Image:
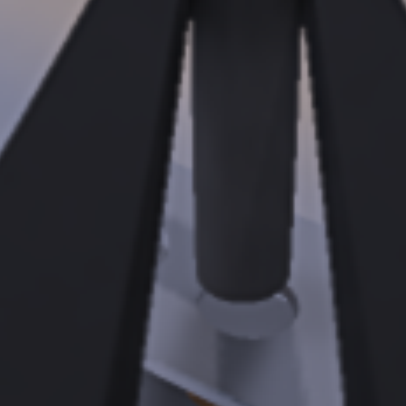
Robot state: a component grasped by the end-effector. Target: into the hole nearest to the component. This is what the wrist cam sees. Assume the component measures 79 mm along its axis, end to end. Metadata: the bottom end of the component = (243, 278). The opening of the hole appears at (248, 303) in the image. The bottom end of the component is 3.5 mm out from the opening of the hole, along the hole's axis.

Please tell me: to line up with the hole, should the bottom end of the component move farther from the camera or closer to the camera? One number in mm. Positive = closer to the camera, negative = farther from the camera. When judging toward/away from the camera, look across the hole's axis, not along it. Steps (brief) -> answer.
Lower end at (243, 278), hole at (248, 303)
Gap along the axis ≈ 3.5 mm
Pushed straight in, it lands at (239, 293)
Its miss has a component of 9.0 px farther from the camera
Scale that way ≈ 4.83 px/mm
Offset = 9.0 / 4.83 = 1.9 mm
=> 1.9
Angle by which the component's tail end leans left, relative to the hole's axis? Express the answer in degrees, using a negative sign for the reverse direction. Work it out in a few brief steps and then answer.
Lower end at (243, 278)
30 mm back along its center line: (245, 120)
If it were straight, that would be at (273, 121)
The difference has a component of 28.2 px left
At about 8.24 px/mm, that's 28.2 / 8.24 = 3.4 mm
Its tail end leans asin(3.4 / 30) = 7° that way, so its lower end points right
=> 7
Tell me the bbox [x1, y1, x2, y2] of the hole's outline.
[198, 270, 298, 338]
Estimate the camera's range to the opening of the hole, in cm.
13.3 cm
